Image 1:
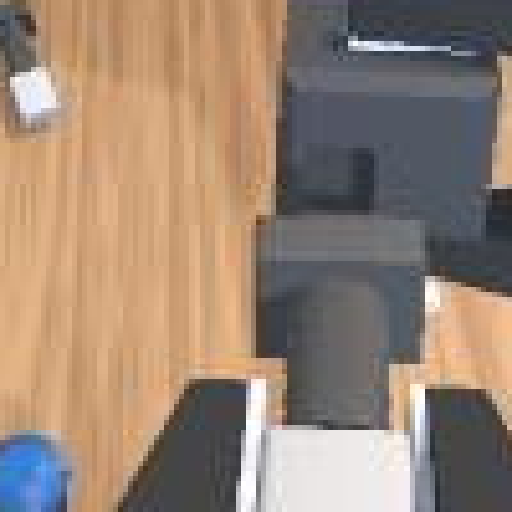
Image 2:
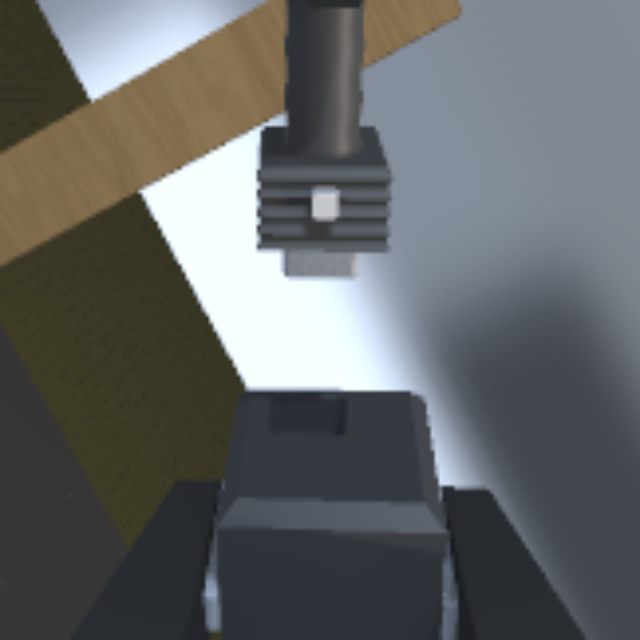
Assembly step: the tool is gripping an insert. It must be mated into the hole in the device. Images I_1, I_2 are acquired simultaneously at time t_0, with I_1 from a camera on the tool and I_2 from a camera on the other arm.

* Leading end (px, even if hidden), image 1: [339, 248]
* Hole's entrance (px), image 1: [337, 181]
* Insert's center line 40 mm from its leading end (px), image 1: [336, 447]
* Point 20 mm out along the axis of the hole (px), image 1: [336, 254]
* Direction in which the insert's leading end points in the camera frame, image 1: [0.10, -0.40, 0.91]
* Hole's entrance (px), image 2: [306, 414]
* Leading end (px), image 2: [319, 264]
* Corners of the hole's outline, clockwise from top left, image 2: [270, 394], [345, 395], [345, 435], [265, 433]
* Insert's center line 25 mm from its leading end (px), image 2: [323, 60]
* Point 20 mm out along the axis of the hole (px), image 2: [306, 273]
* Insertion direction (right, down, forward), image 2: [0.03, 0.92, 0.38]
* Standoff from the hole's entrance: 21.2 mm
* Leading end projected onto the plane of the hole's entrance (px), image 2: [319, 415]
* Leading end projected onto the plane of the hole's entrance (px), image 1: [340, 170]
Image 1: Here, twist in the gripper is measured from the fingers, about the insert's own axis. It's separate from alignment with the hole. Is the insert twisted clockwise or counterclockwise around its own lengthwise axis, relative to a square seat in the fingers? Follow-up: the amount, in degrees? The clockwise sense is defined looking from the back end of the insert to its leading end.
0 degrees
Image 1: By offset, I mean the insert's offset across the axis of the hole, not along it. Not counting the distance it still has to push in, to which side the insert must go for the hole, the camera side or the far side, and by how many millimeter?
To the far side, 1.6 mm.
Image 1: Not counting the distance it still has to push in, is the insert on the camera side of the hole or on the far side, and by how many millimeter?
On the camera side, 1.6 mm.
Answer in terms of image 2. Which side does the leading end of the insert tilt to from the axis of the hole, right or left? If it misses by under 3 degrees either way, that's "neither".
neither
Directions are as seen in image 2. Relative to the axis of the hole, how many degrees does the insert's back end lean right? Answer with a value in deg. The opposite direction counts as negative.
1
